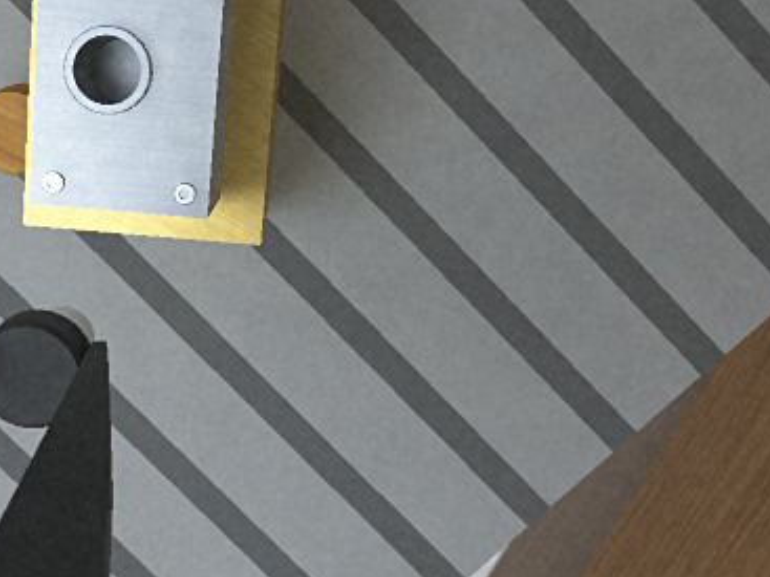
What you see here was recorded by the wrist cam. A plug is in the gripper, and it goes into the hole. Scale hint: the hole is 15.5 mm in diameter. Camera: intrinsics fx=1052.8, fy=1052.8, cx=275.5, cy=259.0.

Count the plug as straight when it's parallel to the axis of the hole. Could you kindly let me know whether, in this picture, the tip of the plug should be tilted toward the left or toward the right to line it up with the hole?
The tip should be tilted toward the left.
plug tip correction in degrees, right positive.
-2
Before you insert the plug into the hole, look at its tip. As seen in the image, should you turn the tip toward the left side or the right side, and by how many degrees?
The left side, 2 degrees
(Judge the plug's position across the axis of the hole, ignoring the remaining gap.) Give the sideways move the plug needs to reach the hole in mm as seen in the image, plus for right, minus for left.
+4.2 mm
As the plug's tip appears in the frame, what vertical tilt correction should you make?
Tip tilted down
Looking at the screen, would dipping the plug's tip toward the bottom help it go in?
Yes
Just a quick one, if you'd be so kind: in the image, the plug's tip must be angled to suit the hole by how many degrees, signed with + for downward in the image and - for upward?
+3°
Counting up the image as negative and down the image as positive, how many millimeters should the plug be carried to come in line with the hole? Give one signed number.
-53.0 mm
